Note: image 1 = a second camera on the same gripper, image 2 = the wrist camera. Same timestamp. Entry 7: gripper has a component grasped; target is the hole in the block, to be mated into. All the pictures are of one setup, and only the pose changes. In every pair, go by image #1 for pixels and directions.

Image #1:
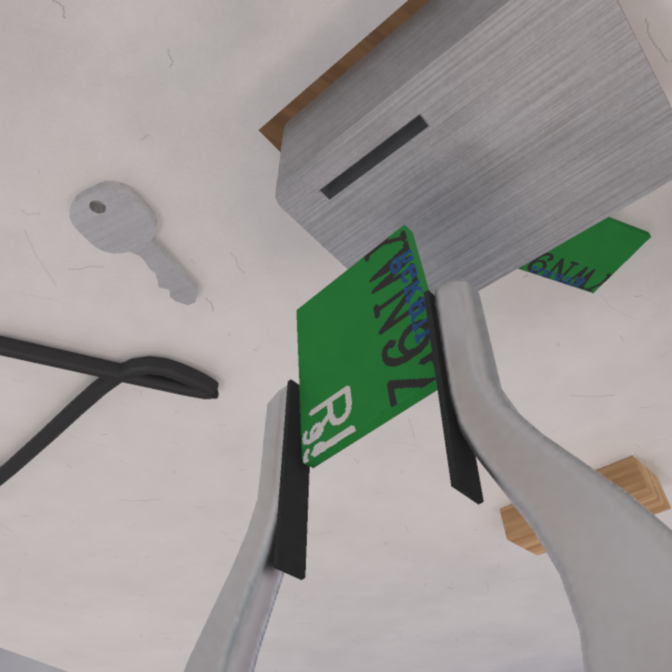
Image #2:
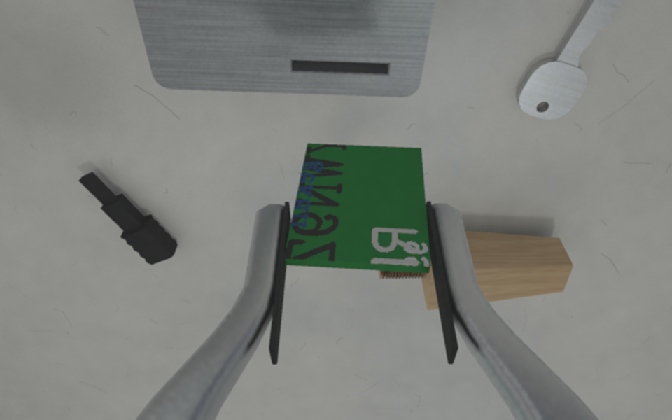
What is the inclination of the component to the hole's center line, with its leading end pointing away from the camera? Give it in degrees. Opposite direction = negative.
1.4
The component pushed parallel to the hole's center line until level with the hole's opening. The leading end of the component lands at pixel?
(349, 171)

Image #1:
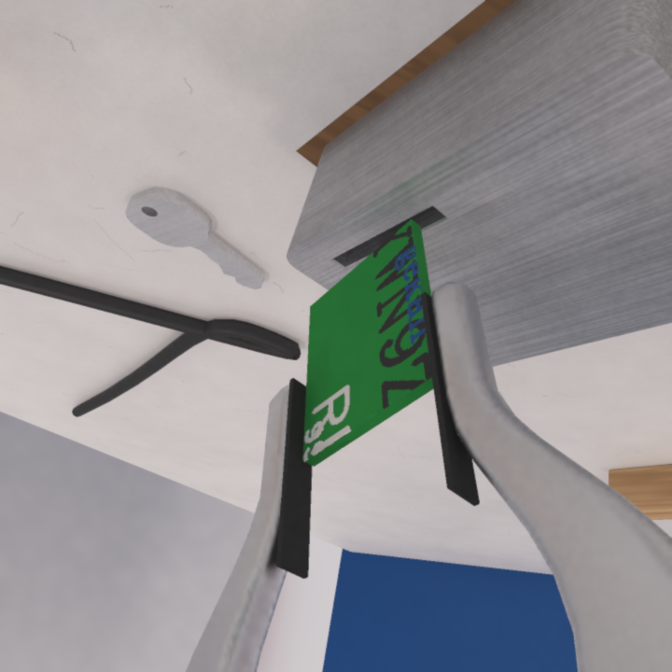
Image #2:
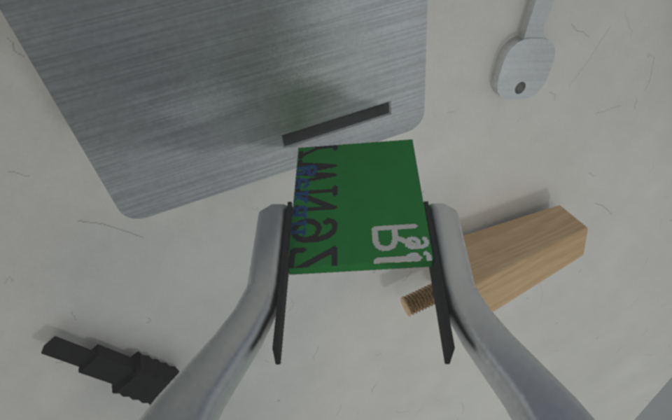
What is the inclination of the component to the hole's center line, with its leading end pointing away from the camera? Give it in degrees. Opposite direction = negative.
18.5
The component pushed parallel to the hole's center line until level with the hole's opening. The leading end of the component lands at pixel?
(371, 236)

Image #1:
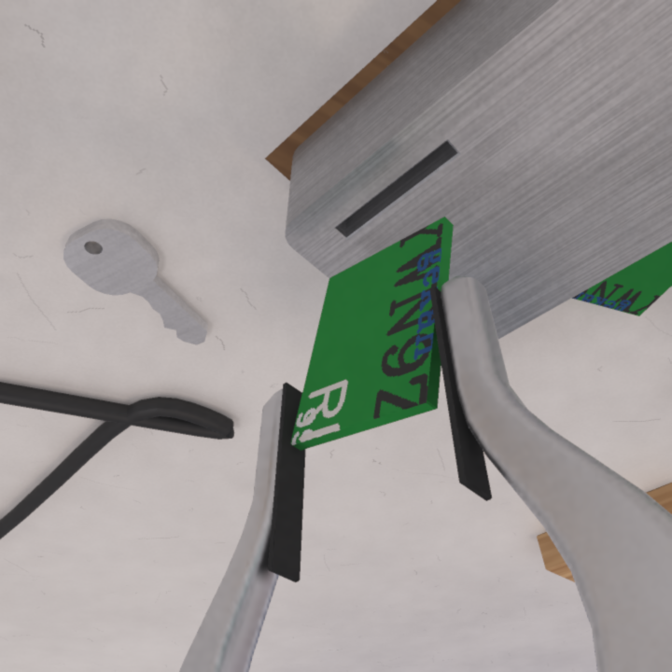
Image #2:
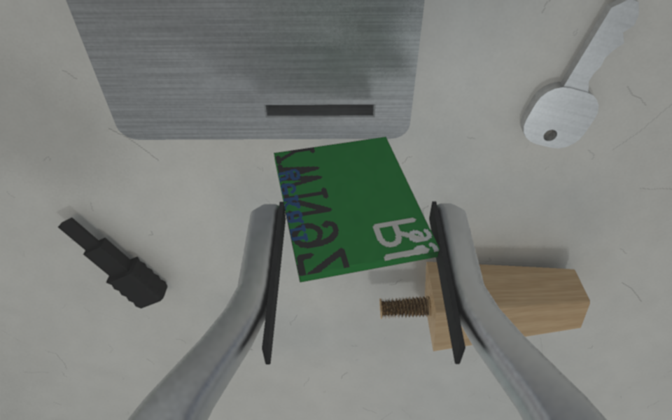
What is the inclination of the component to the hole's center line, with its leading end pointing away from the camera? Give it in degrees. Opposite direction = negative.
-7.1
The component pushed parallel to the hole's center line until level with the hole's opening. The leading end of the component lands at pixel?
(383, 203)

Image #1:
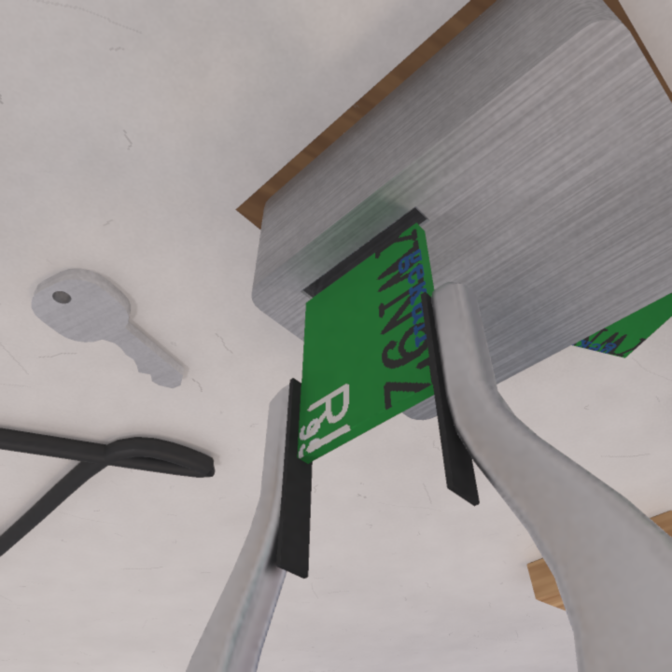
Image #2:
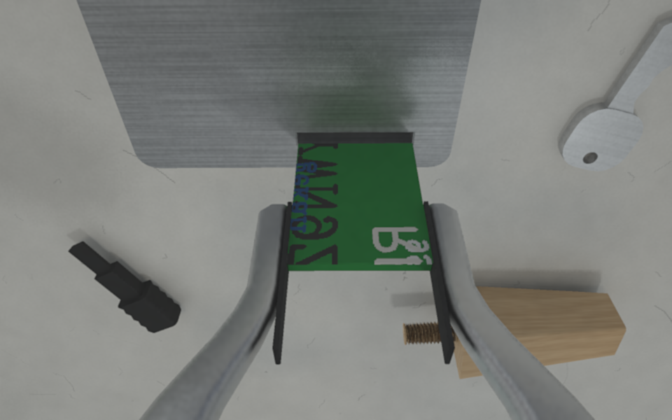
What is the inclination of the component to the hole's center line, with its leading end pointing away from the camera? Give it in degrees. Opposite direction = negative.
0.0
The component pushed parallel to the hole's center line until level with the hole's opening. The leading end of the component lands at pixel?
(361, 257)

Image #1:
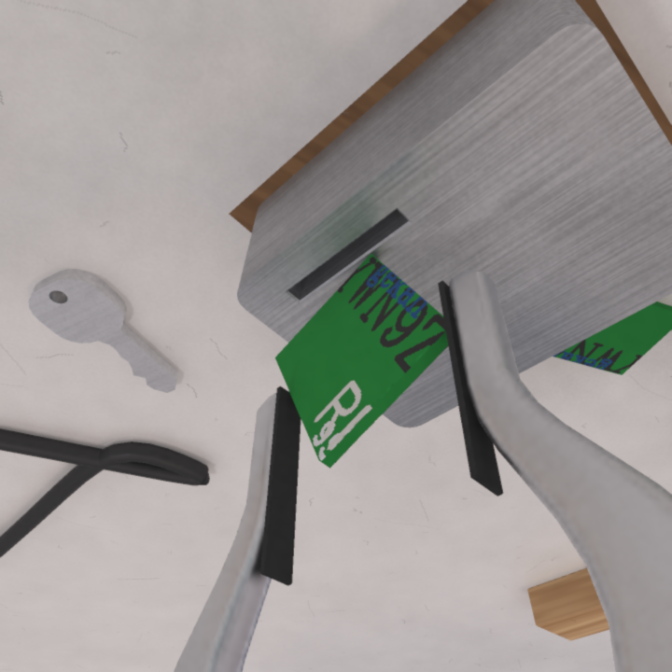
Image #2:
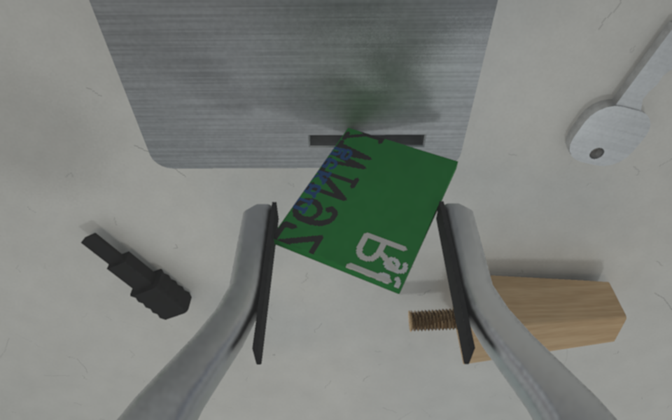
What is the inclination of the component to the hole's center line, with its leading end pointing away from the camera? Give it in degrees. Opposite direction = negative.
20.2
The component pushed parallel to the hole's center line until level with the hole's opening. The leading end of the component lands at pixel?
(327, 289)
